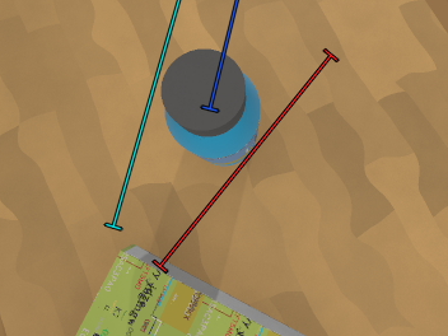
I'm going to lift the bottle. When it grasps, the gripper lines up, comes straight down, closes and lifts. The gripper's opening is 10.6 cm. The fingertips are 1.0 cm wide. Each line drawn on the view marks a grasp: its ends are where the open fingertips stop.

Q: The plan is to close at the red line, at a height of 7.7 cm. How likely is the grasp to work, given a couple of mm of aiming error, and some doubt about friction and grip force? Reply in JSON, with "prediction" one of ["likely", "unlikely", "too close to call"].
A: {"prediction": "unlikely"}
